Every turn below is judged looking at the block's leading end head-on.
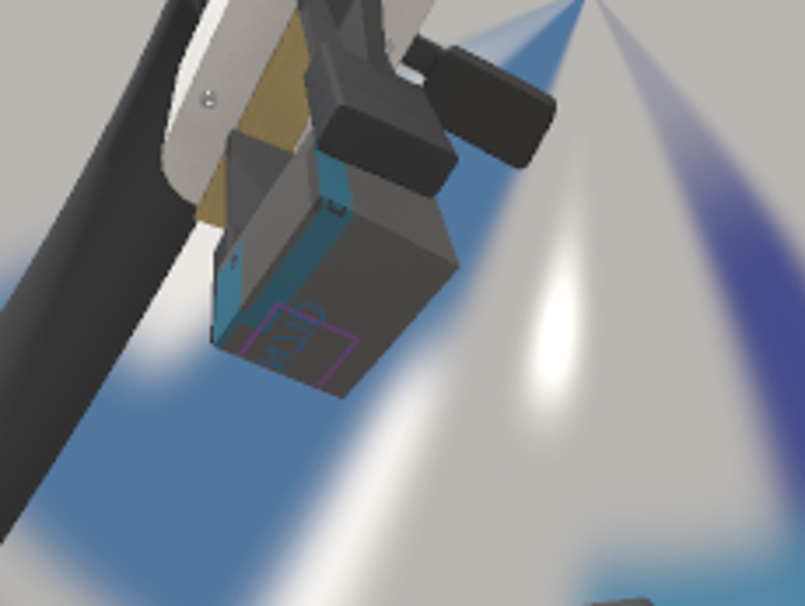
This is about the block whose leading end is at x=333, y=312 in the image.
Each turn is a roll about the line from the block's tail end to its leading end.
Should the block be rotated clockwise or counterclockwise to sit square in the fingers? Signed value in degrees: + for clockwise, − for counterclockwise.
-5
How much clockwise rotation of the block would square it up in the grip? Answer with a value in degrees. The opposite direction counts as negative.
-5
